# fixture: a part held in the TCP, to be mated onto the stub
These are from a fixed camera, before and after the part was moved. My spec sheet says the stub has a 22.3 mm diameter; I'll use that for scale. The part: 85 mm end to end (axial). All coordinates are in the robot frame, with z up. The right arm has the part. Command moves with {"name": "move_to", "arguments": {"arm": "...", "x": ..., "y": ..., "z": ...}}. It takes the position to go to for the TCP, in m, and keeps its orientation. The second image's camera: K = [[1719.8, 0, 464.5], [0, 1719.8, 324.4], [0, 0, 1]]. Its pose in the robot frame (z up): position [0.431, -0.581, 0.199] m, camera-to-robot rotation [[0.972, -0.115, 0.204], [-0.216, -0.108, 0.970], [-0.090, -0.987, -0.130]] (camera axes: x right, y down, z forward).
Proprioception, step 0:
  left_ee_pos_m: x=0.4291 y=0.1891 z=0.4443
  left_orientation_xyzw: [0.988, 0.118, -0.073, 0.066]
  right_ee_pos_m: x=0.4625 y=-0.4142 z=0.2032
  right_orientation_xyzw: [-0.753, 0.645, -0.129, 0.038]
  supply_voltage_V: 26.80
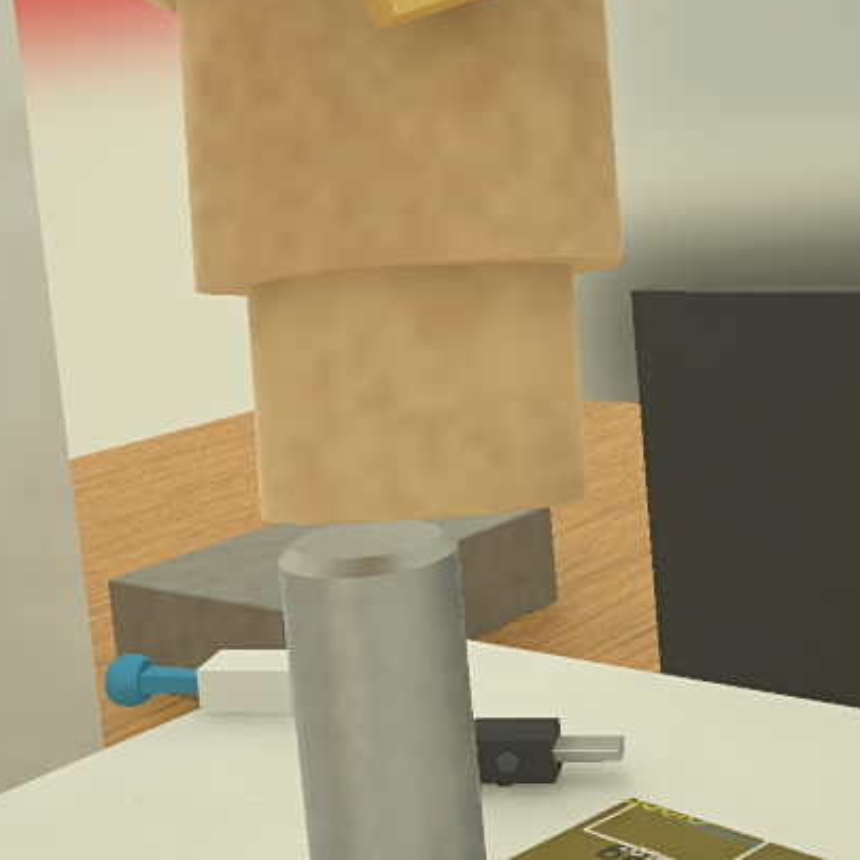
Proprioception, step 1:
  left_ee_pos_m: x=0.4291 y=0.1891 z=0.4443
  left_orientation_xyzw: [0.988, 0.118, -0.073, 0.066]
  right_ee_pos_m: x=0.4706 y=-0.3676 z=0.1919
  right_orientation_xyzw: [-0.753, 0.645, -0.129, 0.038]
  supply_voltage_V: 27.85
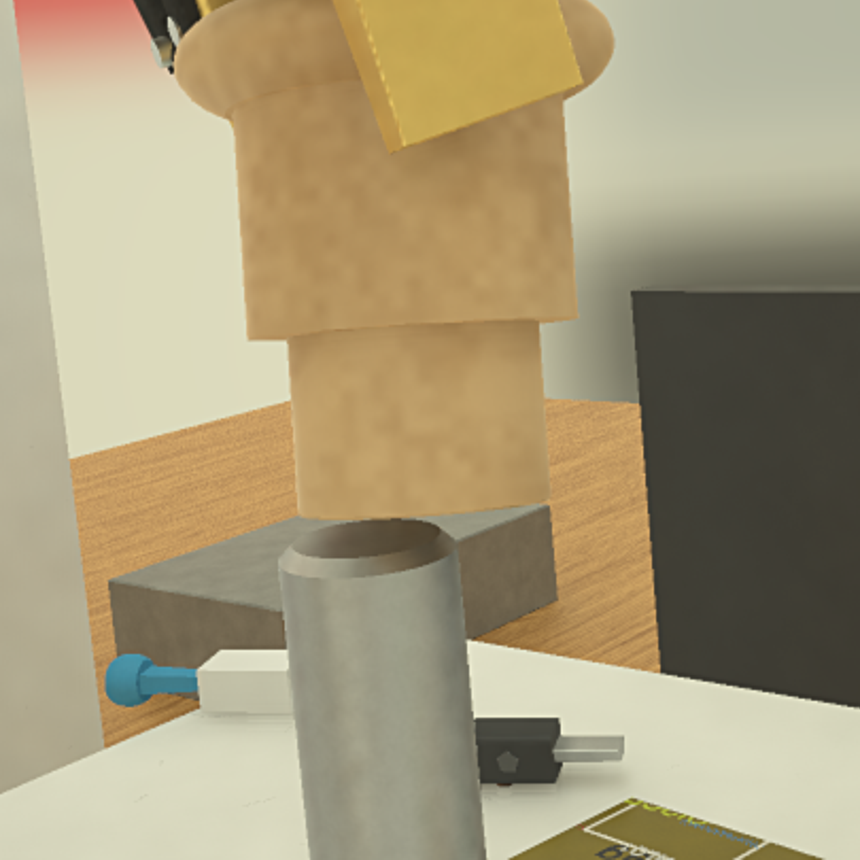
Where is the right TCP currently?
x=0.4706 y=-0.3676 z=0.1919
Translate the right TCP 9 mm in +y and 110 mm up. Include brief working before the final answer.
Now at x=0.4706 y=-0.3676 z=0.1919
Move by x=0.0000 y=0.0090 z=0.1100
x: 0.4706 + 0.0000 = 0.4706
y: -0.3676 + 0.0090 = -0.3586
z: 0.1919 + 0.1100 = 0.3019
So: {"name": "move_to", "arguments": {"arm": "right", "x": 0.4706, "y": -0.3586, "z": 0.3019}}
